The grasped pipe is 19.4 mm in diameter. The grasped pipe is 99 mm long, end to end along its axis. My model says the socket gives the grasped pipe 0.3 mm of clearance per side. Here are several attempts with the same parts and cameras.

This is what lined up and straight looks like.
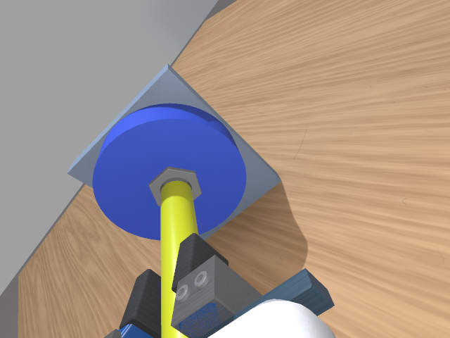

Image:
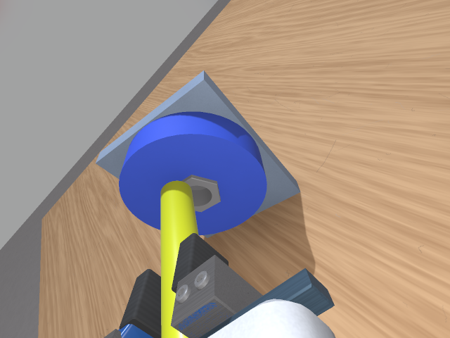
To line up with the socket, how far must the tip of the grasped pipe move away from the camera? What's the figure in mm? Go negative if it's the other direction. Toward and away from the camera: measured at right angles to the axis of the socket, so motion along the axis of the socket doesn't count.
5.7
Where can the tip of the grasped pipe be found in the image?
(176,193)
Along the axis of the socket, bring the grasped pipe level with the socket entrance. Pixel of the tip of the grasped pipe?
(176,189)
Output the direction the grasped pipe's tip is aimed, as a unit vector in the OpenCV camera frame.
[-0.19, -0.55, 0.81]

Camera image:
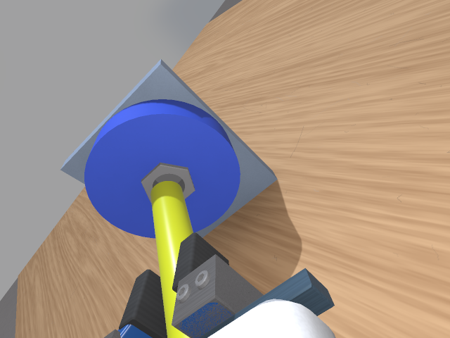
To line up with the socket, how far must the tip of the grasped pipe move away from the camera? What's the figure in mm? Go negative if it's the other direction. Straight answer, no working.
-1.9
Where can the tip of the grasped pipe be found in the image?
(166,193)
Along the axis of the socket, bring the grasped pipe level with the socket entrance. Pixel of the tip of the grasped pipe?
(166,189)
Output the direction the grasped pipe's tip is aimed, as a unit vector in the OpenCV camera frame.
[-0.28, -0.56, 0.78]

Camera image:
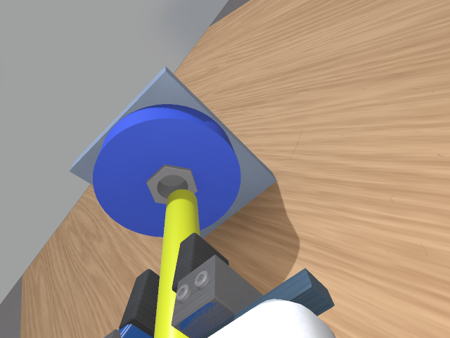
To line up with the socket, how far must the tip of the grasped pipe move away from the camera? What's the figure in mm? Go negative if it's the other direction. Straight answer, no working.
-4.4
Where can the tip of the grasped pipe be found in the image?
(182,202)
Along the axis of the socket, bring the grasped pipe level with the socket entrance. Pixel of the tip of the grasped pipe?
(181,192)
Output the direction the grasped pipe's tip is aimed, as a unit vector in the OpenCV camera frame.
[-0.13, -0.45, 0.88]

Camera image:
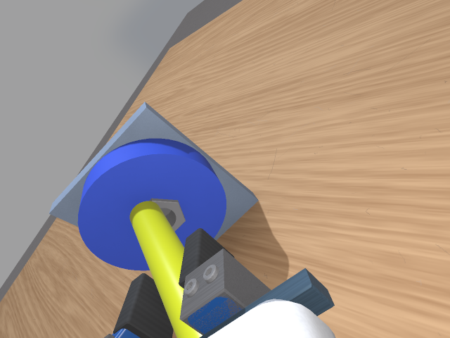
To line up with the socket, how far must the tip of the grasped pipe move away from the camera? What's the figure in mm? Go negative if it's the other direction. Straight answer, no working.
9.0
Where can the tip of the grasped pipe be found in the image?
(145,214)
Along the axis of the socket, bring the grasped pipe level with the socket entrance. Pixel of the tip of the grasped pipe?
(145,212)
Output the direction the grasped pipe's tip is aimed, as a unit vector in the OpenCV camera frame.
[-0.48, -0.36, 0.80]

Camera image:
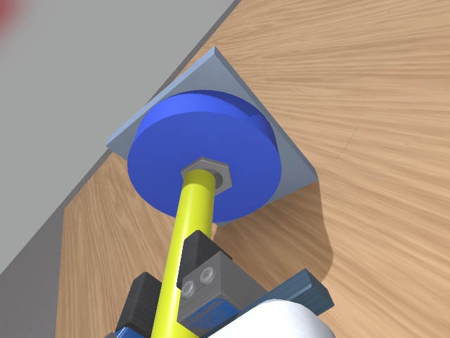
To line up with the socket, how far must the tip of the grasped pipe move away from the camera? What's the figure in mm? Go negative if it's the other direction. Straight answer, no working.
1.8
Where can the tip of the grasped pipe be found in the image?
(199,181)
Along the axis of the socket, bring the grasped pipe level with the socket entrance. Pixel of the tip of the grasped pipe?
(200,177)
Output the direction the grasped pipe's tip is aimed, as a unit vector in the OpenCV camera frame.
[0.03, -0.65, 0.76]

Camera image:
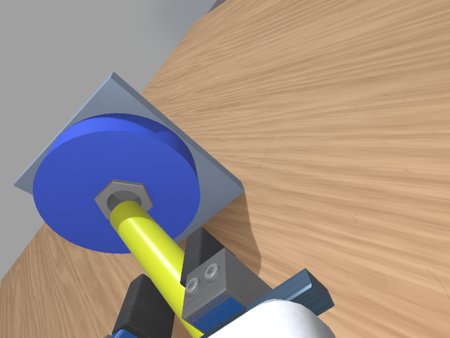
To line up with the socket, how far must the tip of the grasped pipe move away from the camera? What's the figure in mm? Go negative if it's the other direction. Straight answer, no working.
-3.6
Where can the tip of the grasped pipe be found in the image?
(126,215)
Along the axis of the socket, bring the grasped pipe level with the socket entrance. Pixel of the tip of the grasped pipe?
(127,208)
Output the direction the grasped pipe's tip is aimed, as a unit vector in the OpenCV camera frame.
[-0.64, -0.38, 0.66]
